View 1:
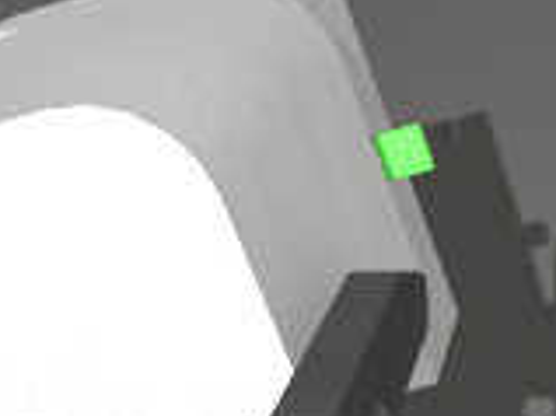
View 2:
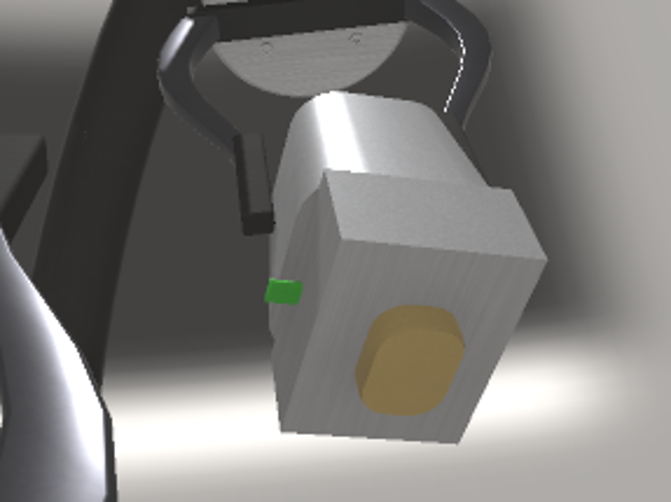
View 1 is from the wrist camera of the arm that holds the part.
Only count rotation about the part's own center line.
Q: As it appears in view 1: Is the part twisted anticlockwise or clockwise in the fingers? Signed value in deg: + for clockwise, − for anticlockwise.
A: -16
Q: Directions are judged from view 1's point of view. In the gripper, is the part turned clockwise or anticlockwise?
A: Anticlockwise
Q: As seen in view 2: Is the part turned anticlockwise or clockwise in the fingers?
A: Clockwise
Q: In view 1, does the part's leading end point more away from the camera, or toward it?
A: Away
